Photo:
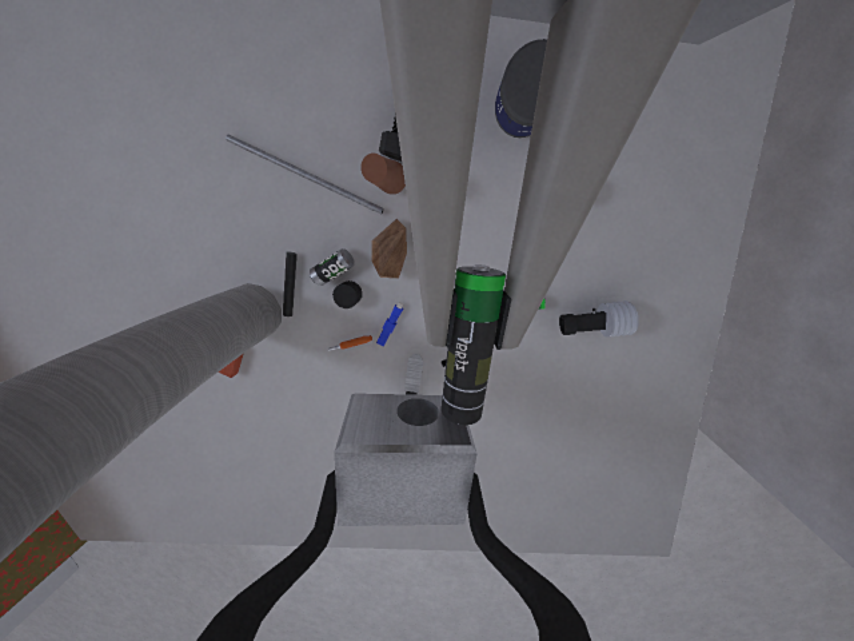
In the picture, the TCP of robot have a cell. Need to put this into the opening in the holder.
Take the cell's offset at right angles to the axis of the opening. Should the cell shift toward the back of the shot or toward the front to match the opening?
Toward the front
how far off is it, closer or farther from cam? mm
farther, 1.7 mm
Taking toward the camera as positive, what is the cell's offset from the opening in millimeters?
-1.7 mm
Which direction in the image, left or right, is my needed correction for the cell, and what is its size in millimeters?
Left, 15.0 mm
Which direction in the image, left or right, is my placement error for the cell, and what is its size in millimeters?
Right, 15.0 mm
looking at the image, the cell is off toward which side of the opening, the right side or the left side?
the right side
